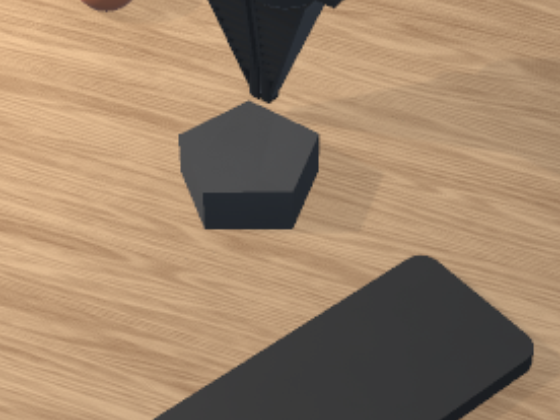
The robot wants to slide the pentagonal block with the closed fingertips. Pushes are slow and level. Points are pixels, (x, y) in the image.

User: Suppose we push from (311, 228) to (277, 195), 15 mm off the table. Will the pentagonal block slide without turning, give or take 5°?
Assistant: Yes.
